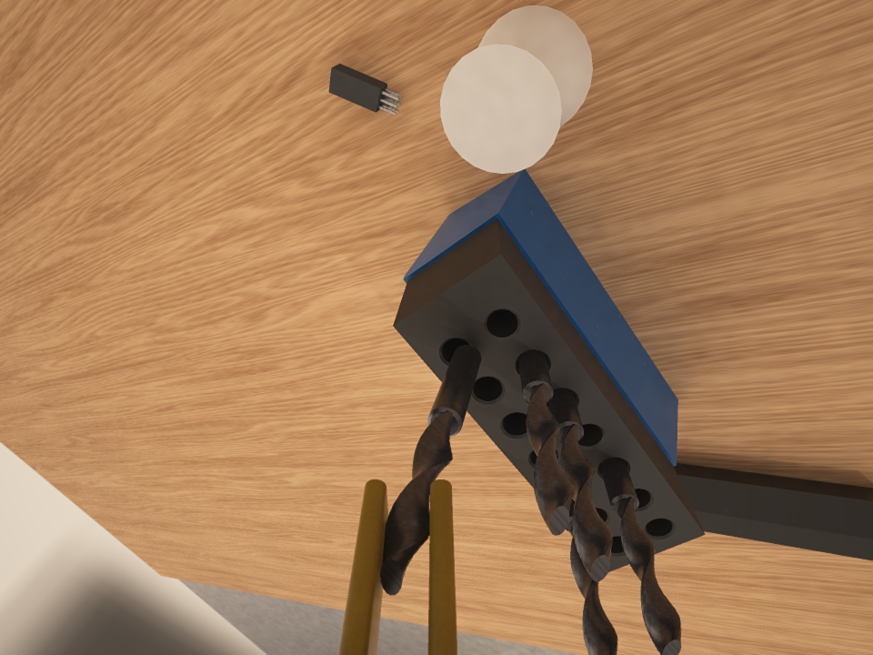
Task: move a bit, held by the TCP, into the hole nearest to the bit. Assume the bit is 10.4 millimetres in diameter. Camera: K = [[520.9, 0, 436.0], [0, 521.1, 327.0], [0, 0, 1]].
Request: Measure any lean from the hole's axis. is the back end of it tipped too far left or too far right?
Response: left
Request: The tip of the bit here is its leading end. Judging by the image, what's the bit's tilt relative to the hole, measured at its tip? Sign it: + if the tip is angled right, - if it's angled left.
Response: 7.8°
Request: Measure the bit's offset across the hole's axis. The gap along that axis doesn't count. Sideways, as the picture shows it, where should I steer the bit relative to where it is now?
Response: Further left
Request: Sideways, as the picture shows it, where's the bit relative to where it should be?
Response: Too far right
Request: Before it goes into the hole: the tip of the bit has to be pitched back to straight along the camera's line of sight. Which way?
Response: Toward the lens
